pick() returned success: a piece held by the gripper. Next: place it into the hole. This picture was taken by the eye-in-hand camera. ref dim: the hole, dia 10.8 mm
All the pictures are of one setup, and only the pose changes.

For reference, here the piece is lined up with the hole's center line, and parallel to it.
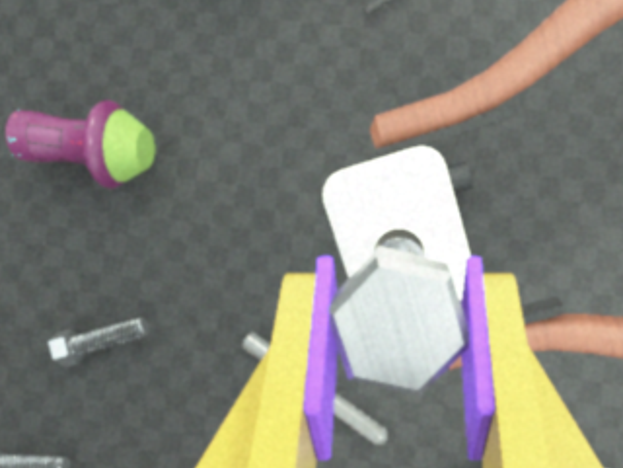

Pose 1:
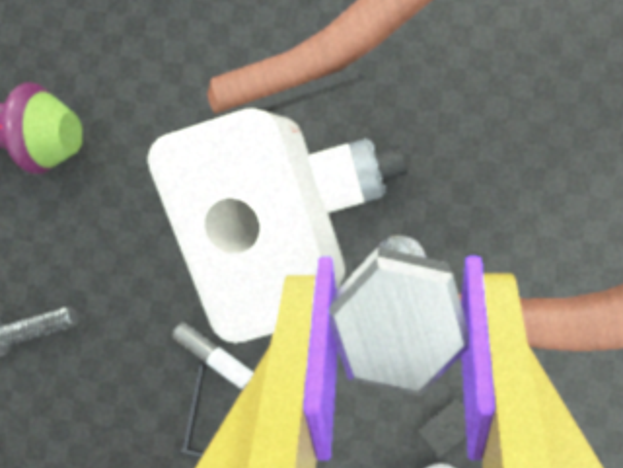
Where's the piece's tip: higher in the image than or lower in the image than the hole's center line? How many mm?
Lower, 6 mm

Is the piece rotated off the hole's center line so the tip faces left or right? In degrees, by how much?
0.0°

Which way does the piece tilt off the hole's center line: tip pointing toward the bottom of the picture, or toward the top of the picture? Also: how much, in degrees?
Up, 0.5°
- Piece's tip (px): [399, 261]
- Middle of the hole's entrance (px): [232, 226]
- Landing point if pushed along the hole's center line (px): [399, 258]
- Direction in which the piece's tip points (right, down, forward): [0.00, -0.28, 0.96]

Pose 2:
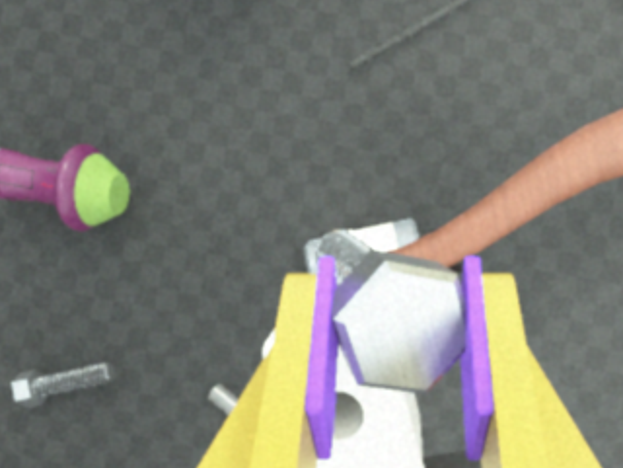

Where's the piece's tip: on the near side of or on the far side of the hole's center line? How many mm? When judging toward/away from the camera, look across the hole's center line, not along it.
Near side, 31 mm

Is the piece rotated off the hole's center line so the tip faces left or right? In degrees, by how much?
Left, 14.7°
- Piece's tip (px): [341, 255]
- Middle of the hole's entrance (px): [337, 415]
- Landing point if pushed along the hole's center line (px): [341, 254]
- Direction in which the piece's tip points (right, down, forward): [-0.25, -0.31, 0.92]

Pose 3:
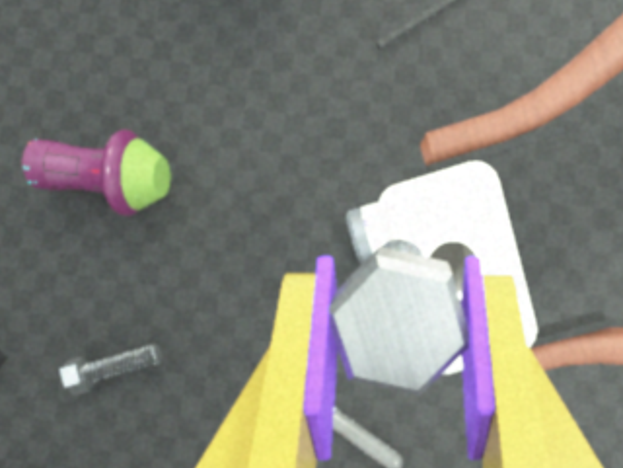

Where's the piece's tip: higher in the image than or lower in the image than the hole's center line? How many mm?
Higher, 2 mm

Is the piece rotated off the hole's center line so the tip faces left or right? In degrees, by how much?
Right, 1.2°

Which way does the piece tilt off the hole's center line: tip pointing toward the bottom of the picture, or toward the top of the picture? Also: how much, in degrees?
Up, 3.1°
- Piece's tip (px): [399, 263]
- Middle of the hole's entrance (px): [452, 267]
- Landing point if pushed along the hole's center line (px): [398, 257]
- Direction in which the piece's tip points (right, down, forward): [0.00, -0.27, 0.96]

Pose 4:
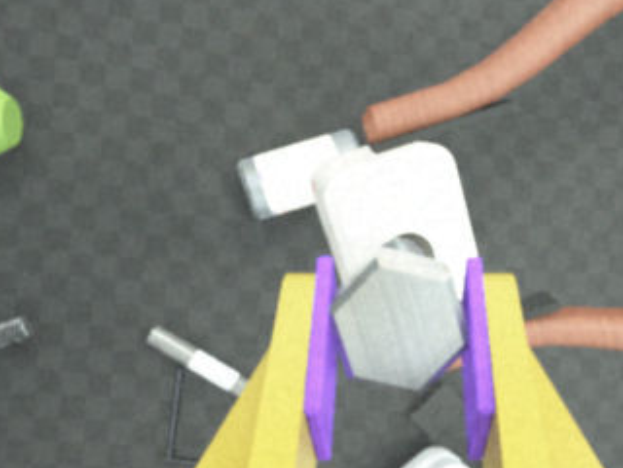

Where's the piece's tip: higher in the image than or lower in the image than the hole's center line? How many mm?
0 mm

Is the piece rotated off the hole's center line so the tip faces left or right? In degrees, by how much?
Right, 12.7°

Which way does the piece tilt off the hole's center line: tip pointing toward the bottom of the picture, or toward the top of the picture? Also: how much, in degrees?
Down, 3.4°
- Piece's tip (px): [399, 263]
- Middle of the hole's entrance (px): [408, 260]
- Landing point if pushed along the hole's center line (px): [396, 261]
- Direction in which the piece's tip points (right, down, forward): [0.00, -0.27, 0.96]

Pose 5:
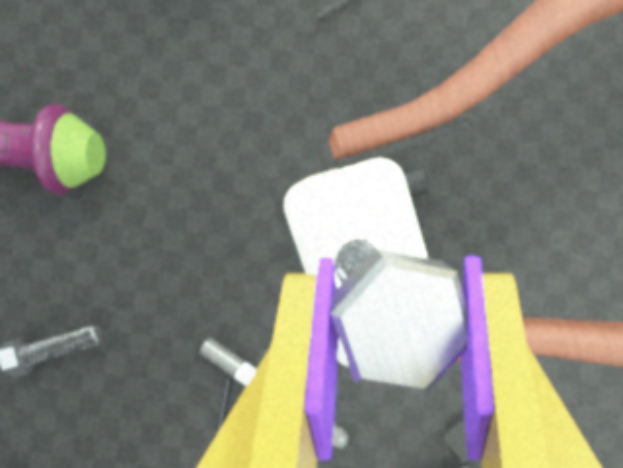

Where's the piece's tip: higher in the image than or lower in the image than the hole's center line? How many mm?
Higher, 2 mm

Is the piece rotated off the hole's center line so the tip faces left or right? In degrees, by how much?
Left, 5.8°

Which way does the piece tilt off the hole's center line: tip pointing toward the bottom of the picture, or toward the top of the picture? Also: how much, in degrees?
0.0°
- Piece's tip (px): [361, 263]
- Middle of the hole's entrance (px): [360, 263]
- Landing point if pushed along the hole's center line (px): [360, 252]
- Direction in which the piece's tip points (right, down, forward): [-0.17, -0.27, 0.95]

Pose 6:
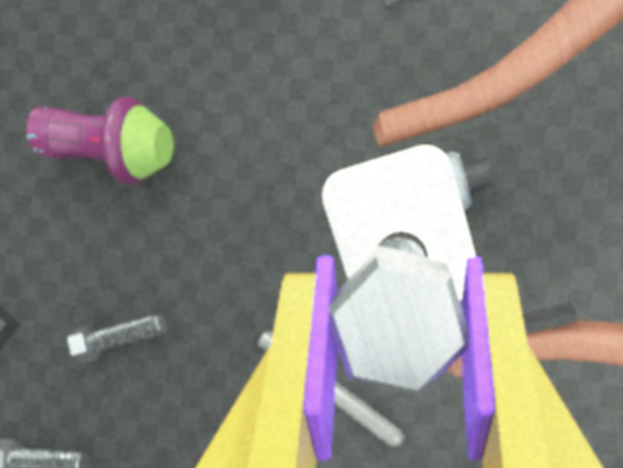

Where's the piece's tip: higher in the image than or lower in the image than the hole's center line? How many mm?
0 mm

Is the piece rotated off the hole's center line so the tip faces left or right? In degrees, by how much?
Left, 2.5°

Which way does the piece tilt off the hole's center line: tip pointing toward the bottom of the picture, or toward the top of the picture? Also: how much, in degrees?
Down, 0.4°
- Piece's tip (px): [399, 263]
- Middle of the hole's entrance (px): [401, 258]
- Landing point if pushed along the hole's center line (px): [400, 259]
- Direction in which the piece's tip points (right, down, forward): [0.00, -0.27, 0.96]

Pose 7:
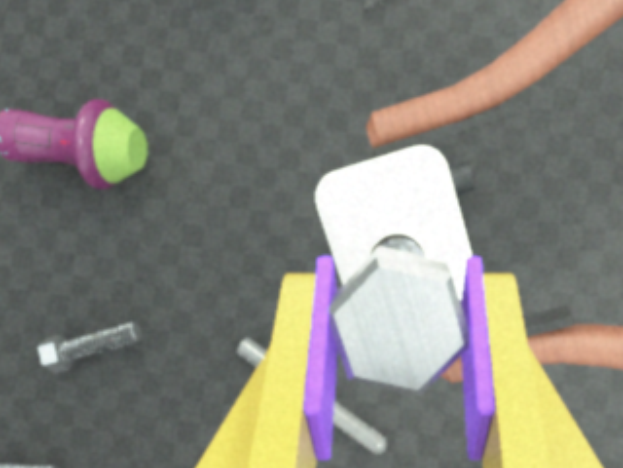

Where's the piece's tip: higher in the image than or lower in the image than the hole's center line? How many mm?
0 mm

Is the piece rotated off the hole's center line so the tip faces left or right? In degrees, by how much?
0.0°

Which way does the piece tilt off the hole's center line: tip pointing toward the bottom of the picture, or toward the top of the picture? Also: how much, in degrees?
0.0°
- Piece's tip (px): [399, 263]
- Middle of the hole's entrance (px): [397, 261]
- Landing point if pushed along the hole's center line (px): [399, 262]
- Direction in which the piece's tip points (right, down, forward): [0.00, -0.27, 0.96]
